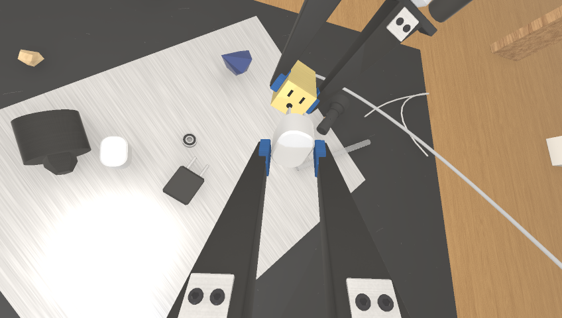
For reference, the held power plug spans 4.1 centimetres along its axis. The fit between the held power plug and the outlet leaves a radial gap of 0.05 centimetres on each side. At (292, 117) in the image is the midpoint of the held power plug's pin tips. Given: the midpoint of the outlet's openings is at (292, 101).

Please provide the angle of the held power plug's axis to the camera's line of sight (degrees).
35
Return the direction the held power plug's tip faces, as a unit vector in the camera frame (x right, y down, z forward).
[0.03, -0.69, 0.72]
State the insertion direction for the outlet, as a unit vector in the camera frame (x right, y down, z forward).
[0.07, -0.68, 0.73]
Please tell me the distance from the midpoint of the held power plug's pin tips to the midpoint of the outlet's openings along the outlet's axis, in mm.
29.2
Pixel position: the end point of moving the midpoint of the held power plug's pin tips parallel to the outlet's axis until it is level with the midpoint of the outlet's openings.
(294, 99)
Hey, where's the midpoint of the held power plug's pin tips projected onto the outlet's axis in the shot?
(291, 119)
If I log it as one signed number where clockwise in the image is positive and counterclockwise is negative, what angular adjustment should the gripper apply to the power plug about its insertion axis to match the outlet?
9°
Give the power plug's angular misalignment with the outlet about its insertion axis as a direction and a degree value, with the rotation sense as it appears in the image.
anticlockwise 9 deg
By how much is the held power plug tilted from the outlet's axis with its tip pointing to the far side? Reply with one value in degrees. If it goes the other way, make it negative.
-1
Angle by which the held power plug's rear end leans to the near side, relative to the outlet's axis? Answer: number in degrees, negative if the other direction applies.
-1
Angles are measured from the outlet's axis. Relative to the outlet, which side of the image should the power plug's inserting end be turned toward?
Right
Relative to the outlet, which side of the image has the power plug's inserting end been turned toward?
Left
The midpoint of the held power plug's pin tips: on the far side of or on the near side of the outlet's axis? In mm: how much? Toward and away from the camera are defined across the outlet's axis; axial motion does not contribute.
1.7 mm to the near side
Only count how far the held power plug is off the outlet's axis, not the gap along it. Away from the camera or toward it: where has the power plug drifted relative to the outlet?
Toward it
